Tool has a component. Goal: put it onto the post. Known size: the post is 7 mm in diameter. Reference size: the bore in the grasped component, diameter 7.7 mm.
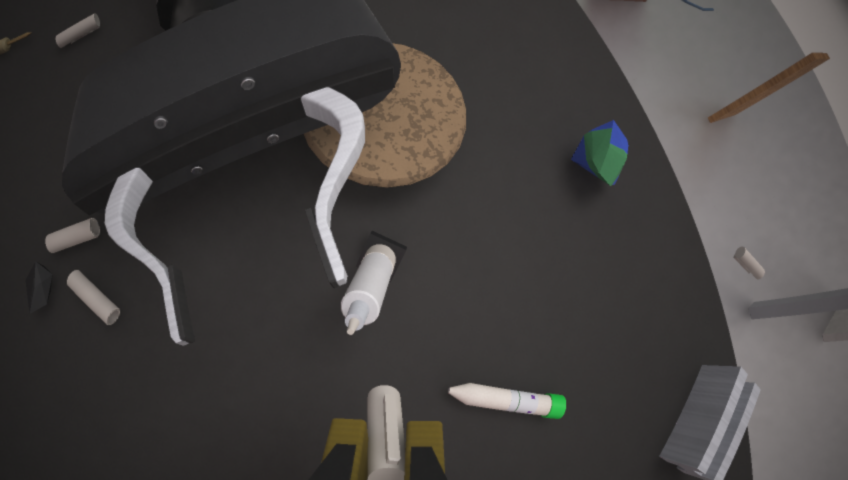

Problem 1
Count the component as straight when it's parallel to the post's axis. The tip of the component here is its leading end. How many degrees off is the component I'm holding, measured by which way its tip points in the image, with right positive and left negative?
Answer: -9°
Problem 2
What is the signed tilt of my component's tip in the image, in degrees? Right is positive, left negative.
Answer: -9°
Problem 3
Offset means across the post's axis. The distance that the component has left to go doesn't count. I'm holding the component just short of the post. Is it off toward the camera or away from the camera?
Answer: It's off away from the camera.
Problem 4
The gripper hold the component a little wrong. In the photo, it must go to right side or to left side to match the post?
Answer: Left side
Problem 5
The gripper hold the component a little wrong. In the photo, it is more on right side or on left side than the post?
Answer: Right side
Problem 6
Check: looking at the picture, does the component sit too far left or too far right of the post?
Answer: Too far right
